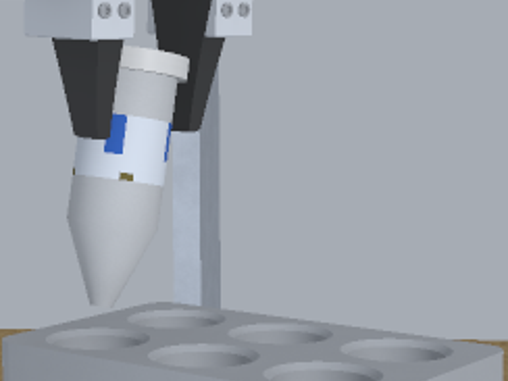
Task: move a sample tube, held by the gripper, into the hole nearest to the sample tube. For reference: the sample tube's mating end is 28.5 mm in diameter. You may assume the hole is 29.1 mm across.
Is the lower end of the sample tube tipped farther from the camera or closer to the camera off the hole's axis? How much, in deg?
Closer, 7 degrees
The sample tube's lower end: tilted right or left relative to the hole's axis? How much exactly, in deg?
Left, 8 degrees
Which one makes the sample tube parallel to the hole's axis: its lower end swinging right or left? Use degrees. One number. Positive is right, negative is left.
8
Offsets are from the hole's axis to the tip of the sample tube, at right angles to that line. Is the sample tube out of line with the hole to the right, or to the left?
right
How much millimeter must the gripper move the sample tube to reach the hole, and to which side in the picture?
1.2 mm to the left
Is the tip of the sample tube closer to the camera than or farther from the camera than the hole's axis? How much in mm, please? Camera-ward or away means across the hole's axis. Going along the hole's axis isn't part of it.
Hard to tell from this view: somewhere between 6.0 mm closer and 8.0 mm farther. I'd look again from closer, or from another side.
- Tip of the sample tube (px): (101, 305)
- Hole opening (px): (97, 338)
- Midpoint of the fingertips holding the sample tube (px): (138, 134)
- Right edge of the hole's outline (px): (144, 338)
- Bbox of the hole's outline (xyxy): [51, 329, 144, 348]
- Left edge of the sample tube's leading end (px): (89, 304)
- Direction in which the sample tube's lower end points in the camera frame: [-0.13, 0.99, -0.04]
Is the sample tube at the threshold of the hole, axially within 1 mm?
No
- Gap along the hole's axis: 10.7 mm
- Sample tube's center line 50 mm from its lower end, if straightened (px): (99, 145)
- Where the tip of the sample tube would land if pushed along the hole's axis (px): (101, 339)
